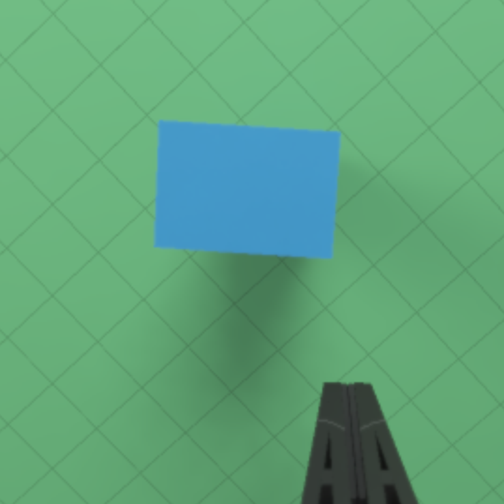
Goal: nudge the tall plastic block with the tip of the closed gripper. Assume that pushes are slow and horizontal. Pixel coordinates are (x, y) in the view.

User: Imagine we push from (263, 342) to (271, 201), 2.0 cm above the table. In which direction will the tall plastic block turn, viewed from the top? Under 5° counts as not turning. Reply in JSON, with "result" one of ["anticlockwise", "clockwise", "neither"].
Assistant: {"result": "neither"}

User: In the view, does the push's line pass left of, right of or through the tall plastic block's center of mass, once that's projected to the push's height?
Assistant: Through it

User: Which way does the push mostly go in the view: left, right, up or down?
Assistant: up
